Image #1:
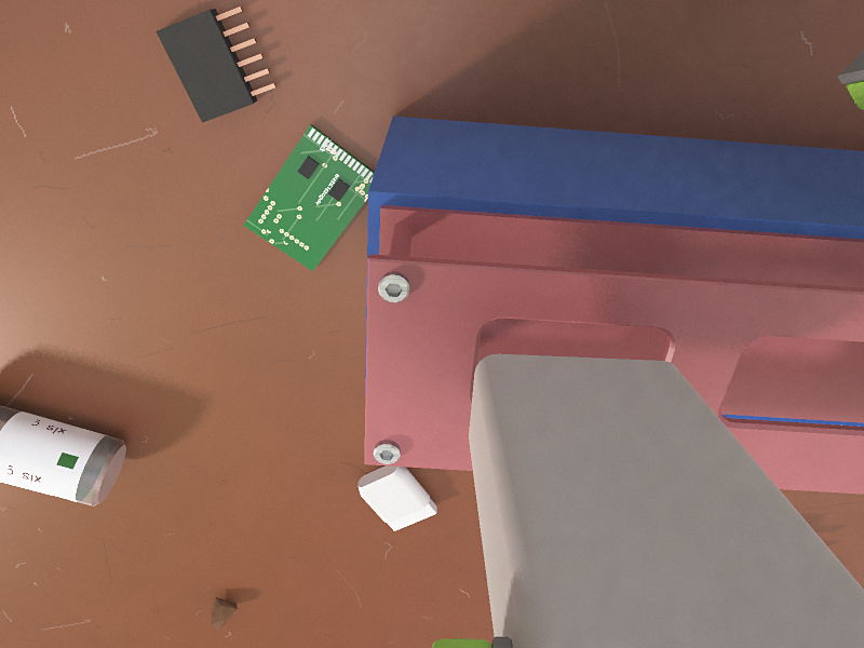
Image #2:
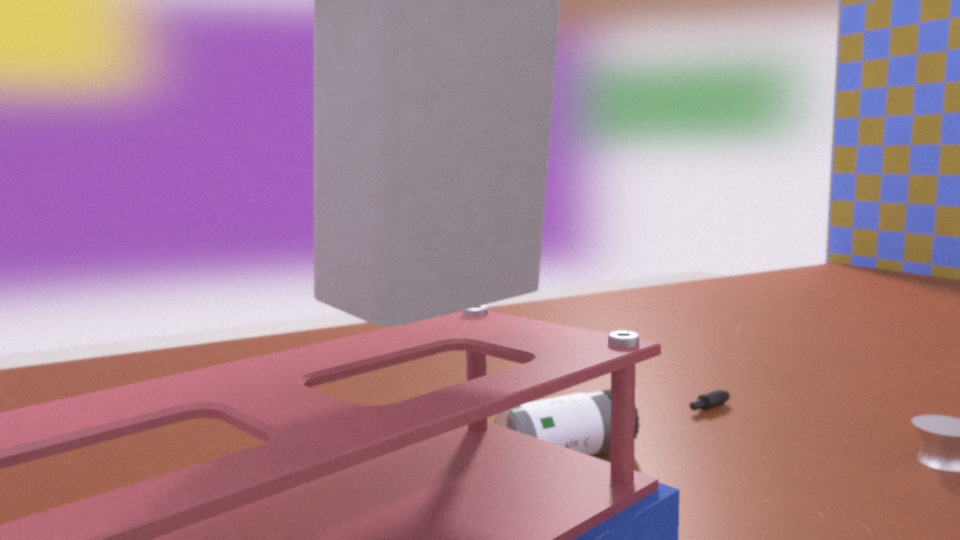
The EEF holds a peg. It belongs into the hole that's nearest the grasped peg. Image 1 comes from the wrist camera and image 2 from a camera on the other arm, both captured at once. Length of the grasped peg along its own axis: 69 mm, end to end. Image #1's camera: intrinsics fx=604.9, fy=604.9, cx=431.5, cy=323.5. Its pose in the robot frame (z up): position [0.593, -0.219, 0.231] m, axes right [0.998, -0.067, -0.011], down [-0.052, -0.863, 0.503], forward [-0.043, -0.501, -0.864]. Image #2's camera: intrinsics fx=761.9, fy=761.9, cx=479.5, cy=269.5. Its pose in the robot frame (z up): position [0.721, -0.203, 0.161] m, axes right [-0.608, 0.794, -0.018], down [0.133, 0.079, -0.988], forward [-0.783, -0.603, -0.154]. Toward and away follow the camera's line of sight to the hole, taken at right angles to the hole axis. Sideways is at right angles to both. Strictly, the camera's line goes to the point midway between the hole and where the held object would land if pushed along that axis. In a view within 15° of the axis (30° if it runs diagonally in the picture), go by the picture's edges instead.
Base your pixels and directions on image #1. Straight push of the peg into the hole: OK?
Not yet. Swing the peg's rear end 4° left and 6° away from the camera, pivoting on its tip. Shift the peg 0.2 cm right and 0.2 cm away from the camera. Then slide it straight in.
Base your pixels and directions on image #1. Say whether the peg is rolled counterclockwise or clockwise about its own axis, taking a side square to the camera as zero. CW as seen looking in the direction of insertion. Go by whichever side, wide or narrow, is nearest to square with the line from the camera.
Clockwise
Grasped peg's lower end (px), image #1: (572, 409)
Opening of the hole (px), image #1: (569, 371)
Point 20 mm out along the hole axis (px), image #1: (589, 431)
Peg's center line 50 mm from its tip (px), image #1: (665, 621)
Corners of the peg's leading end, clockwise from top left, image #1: (476, 352), (683, 361), (659, 460), (467, 453)
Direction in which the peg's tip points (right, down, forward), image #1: [-0.02, -0.39, 0.92]
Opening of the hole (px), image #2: (422, 367)
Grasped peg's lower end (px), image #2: (431, 291)
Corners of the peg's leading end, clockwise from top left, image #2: (304, 295), (465, 264), (547, 288), (385, 329)
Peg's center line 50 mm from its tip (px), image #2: (442, 11)
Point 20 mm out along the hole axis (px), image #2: (418, 262)
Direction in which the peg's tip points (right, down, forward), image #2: [-0.05, 0.97, 0.25]
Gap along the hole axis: 1.4 cm
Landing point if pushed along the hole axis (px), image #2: (433, 365)
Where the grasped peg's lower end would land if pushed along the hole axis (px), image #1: (559, 368)
